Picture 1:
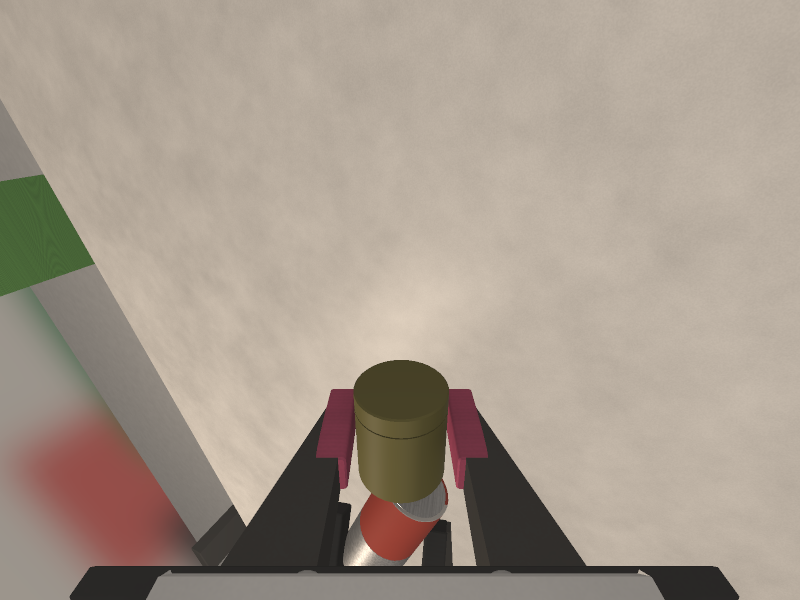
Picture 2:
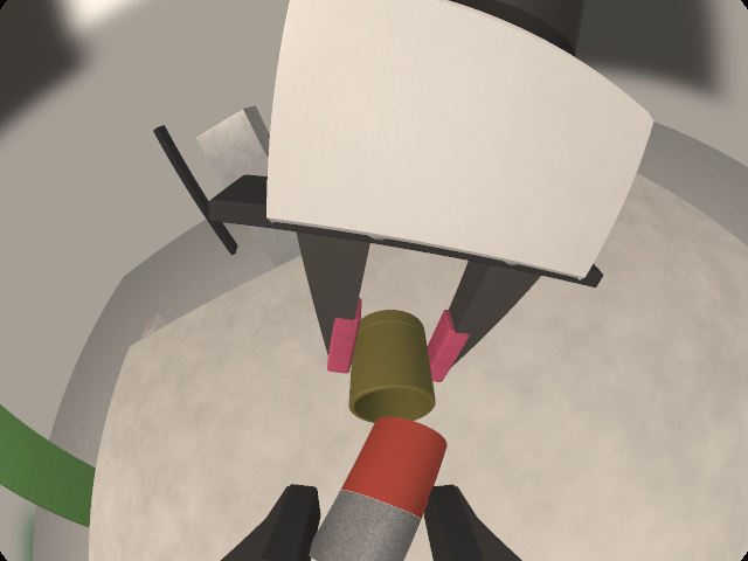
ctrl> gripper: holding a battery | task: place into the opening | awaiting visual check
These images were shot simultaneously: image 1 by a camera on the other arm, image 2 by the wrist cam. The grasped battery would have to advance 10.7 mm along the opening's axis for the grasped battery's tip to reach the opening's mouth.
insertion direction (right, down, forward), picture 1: [-0.01, -0.91, -0.42]
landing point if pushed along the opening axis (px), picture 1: (417, 465)
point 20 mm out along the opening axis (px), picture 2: (394, 461)
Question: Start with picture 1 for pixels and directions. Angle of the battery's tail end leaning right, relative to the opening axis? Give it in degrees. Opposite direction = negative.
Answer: -23
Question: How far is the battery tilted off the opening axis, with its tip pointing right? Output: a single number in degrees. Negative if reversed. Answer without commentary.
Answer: +23
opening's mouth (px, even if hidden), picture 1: (401, 465)
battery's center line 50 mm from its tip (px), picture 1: (370, 554)
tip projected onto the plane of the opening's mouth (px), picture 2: (408, 408)
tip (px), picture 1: (417, 485)
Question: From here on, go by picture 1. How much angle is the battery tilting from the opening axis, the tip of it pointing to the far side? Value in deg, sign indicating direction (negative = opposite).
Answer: -3
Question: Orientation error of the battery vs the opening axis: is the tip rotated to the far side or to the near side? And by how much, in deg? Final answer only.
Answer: near side, 3°
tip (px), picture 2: (410, 435)
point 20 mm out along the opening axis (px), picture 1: (401, 502)
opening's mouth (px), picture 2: (392, 408)
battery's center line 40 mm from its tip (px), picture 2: (362, 543)
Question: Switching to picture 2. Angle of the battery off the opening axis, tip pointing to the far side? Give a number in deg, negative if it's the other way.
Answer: +3
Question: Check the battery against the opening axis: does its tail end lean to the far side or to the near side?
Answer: near side
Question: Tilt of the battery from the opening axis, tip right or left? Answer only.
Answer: right
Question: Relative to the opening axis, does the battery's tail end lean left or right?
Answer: left
